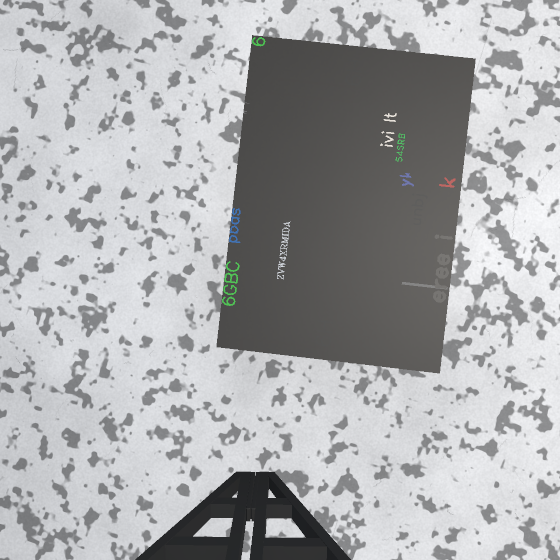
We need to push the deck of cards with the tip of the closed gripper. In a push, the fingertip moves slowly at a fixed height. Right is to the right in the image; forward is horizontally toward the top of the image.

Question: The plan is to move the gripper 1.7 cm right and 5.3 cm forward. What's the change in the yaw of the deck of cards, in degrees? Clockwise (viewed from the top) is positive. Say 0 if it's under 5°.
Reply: 0
